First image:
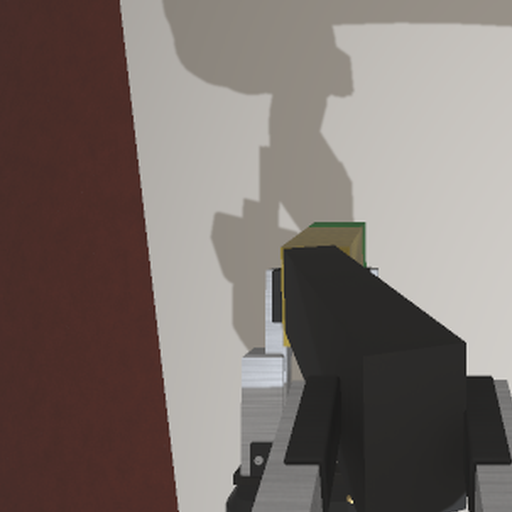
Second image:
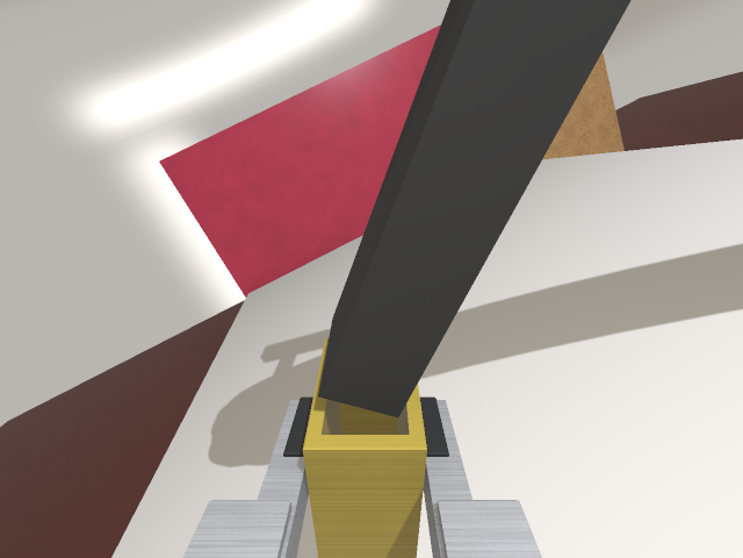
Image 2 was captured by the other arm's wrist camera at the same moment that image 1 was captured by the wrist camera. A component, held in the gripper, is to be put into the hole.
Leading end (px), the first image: [310, 288]
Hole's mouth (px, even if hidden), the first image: [316, 297]
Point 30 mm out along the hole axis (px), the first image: [303, 316]
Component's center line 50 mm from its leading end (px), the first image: [331, 318]
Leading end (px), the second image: [361, 361]
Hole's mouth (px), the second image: [366, 383]
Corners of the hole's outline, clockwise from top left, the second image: [335, 344], [400, 344], [409, 434], [321, 434]
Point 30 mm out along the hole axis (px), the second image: [365, 304]
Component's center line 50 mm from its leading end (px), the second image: [421, 226]
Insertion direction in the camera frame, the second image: [0.00, 0.88, 0.48]
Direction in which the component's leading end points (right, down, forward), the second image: [-0.34, 0.83, 0.44]
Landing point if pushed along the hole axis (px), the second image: [361, 371]
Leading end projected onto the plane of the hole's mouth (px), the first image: [311, 285]
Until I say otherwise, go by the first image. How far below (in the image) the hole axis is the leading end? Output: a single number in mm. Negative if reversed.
-5
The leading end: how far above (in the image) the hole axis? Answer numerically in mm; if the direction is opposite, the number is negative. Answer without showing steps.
5
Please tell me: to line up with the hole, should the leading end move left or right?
Right
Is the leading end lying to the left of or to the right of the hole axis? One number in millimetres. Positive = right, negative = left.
-2
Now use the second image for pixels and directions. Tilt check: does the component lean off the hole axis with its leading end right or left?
Left
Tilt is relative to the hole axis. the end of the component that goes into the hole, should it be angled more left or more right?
right
